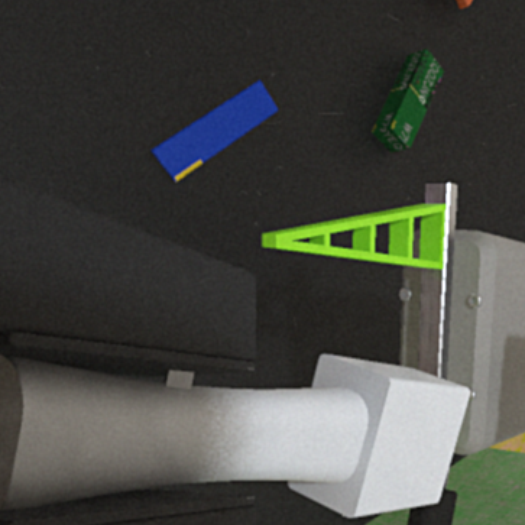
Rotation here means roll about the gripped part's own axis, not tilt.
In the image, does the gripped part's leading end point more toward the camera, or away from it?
away
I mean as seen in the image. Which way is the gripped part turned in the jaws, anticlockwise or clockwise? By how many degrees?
clockwise, 19°
